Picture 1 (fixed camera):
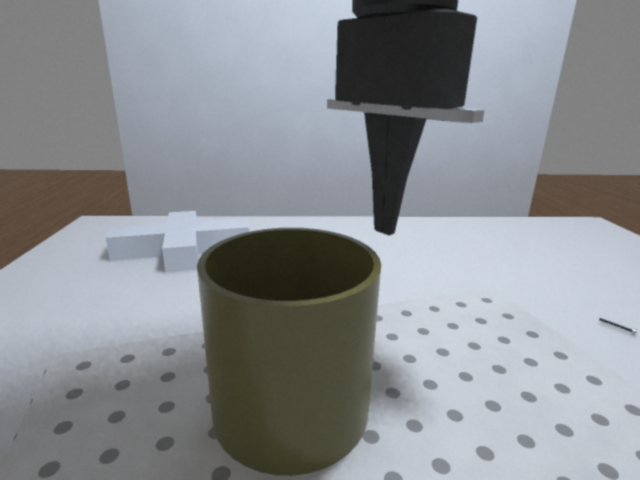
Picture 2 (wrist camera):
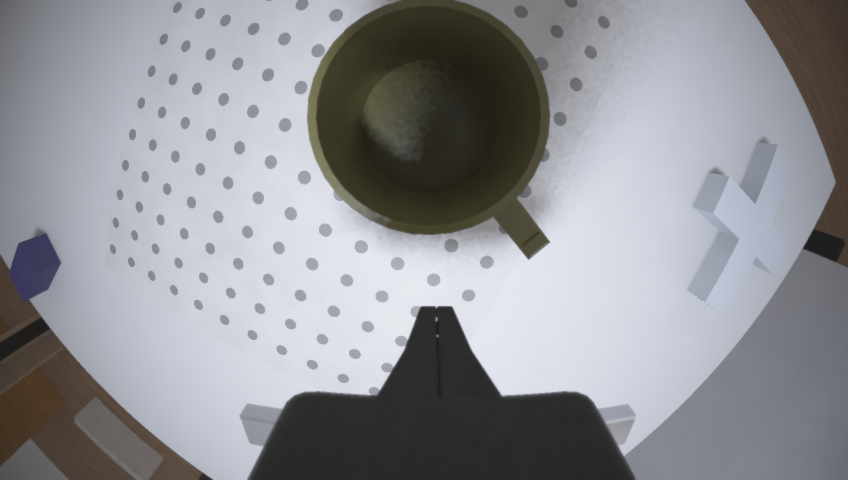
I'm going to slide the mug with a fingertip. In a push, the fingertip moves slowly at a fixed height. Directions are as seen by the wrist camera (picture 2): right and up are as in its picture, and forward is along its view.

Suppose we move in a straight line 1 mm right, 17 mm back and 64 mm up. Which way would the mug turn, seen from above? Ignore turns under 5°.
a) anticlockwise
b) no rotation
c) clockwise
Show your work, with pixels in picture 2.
The push goes from (436, 310) to (440, 143).
In picture 2, it goes mostly up.
The center of mass is at (436, 131). Projected to the push's height, it's at (438, 126).
The push's line passes through the center of mass.
Pushing up, through the center of mass, slides it with almost no turn.
Answer: b

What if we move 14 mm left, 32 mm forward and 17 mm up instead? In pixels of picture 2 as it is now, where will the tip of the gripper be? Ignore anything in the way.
(406, 263)

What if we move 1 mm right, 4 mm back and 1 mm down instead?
(439, 313)

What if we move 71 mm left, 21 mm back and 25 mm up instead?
(248, 249)

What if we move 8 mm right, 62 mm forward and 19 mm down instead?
(446, 322)

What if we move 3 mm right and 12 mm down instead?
(443, 339)

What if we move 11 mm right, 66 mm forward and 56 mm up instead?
(451, 193)

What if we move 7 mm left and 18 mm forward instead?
(419, 302)
